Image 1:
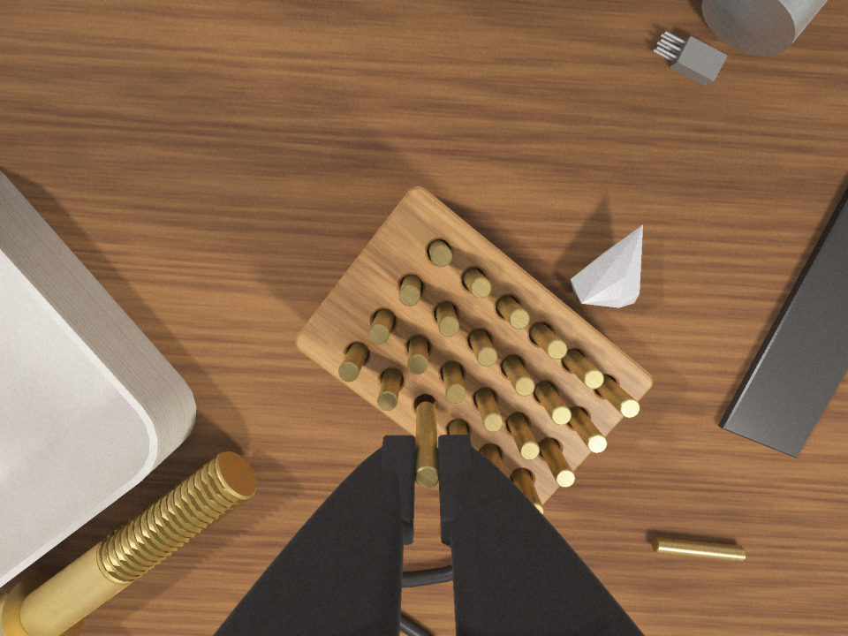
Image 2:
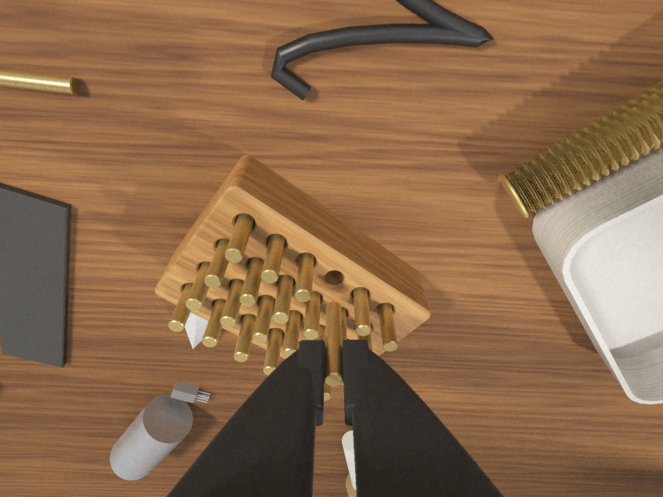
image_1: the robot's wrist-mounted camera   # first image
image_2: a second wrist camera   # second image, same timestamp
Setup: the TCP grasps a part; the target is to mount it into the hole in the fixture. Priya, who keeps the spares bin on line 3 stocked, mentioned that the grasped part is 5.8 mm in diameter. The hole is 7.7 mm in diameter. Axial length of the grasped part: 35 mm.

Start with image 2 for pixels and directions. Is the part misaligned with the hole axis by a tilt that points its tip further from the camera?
Yes
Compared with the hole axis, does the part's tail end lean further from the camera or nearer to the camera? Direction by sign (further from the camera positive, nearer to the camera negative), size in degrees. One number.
-6
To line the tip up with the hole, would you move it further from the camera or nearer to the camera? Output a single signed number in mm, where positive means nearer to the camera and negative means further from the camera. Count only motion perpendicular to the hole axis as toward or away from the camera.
3
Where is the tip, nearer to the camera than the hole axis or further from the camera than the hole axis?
Further
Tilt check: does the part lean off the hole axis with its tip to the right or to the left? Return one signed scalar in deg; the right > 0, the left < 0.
0
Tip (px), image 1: (426, 409)
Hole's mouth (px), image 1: (425, 405)
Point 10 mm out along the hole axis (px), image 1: (425, 417)
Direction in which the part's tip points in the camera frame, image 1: [0.00, -0.28, 0.96]
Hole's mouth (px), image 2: (334, 278)
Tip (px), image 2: (333, 307)
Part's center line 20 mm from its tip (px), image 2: (333, 344)
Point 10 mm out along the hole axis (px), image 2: (334, 295)
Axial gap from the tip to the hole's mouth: 13 mm
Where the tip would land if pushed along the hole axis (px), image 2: (333, 285)
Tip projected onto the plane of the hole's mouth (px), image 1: (425, 395)
